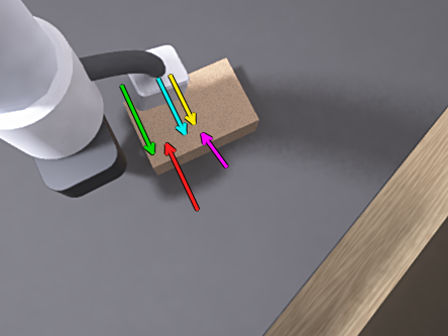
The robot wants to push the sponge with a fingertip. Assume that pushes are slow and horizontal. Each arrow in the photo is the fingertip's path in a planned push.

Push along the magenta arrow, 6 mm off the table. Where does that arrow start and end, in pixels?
From (226, 166) to (202, 134)

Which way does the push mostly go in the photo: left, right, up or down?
up

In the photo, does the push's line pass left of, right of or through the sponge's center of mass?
Through it

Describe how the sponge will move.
It slides along with almost no turn.
